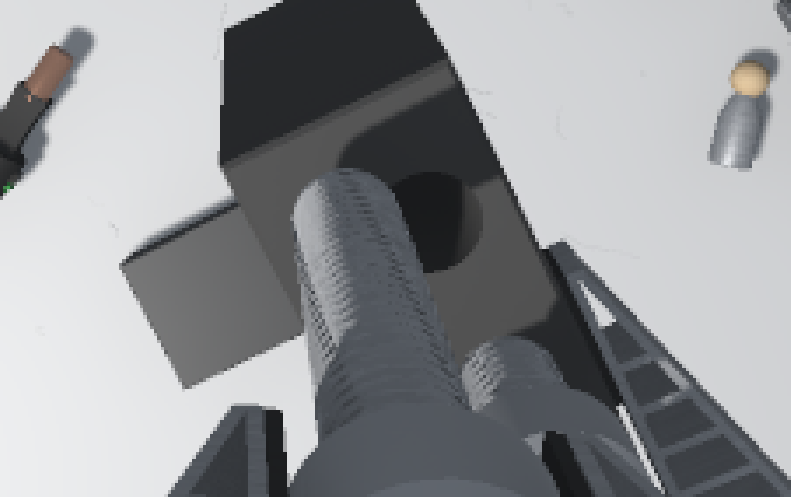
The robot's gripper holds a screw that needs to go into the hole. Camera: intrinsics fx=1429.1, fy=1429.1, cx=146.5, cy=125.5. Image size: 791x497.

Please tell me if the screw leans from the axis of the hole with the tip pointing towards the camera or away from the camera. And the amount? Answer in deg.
0°
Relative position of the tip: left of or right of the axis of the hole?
Left
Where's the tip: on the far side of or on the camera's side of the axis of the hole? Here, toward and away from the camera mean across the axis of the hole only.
Camera's side
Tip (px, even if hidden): (345, 218)
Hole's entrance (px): (429, 222)
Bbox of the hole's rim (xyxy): [375, 171, 483, 272]
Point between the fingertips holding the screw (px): (404, 486)
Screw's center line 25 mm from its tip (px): (361, 282)
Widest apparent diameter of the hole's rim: 109 px
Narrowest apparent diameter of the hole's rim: 100 px
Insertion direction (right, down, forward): [0.06, -0.28, 0.96]
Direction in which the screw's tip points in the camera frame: [0.05, -0.27, 0.96]
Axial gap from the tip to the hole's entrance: 0.0099 m
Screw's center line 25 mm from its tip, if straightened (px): (360, 284)
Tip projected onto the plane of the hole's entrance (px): (341, 196)
